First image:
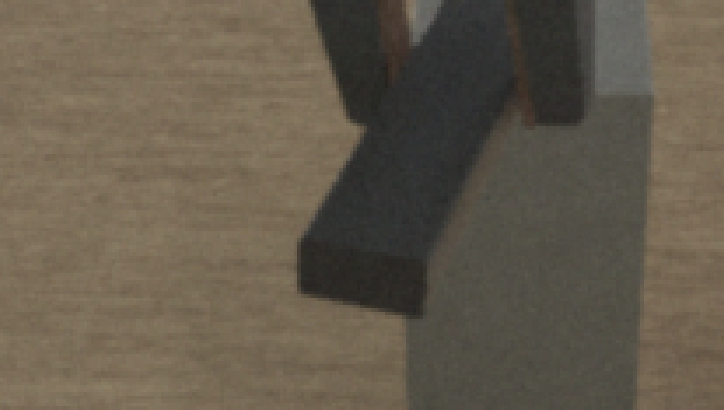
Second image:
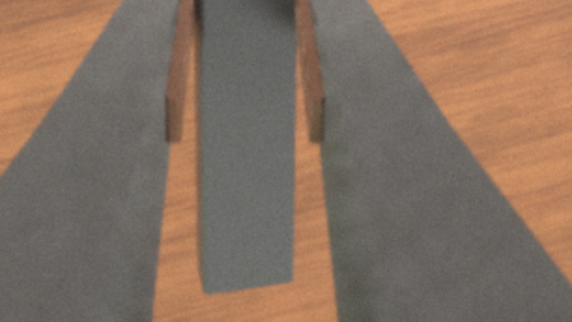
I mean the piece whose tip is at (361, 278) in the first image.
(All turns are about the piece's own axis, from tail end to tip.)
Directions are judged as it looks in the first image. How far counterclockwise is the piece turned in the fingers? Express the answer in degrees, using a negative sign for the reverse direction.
-12
